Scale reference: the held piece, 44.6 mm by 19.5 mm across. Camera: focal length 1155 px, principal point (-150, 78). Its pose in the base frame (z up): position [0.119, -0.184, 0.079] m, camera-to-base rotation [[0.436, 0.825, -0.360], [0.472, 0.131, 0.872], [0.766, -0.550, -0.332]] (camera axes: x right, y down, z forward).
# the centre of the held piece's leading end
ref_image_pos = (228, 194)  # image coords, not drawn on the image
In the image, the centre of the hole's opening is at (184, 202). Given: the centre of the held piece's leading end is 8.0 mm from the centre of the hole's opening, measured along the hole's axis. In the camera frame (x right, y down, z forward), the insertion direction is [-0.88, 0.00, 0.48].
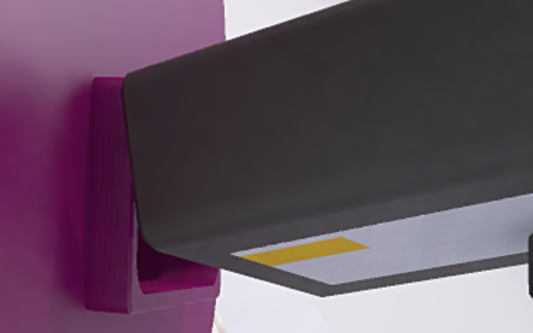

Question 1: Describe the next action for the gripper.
Tilt the held piece's tail end 15° toward the bottom of the picture and 15° to the far side, pivoting on its leading end. Roll it 9° counterclockwise, as seen from its tail end. Shift the held piece 1 mm toward the bottom of the picture and 14 mm to the far side. Then slide it straight in.
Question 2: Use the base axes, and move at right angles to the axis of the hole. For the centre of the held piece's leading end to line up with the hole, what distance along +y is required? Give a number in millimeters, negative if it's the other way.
14
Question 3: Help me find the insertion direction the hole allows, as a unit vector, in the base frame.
[-0.55, 0.00, -0.83]
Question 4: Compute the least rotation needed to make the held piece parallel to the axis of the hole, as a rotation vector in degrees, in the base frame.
[-13, 14, 8]
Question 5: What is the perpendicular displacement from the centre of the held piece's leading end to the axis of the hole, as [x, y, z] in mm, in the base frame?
[0.6, 14.1, -0.4]
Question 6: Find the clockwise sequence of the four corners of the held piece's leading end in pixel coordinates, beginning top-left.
(118, 76), (296, 158), (321, 294), (139, 241)
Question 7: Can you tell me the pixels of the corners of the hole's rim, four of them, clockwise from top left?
(141, 95), (221, 133), (218, 285), (135, 295)
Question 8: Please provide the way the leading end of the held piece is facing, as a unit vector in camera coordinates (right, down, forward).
[-0.71, 0.28, 0.64]
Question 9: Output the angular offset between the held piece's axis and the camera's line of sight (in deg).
66°
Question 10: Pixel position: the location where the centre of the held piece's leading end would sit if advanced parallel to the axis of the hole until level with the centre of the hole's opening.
(159, 191)
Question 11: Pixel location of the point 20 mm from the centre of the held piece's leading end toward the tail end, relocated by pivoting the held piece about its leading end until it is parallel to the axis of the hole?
(420, 202)
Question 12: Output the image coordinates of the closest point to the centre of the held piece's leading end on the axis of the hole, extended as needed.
(249, 205)
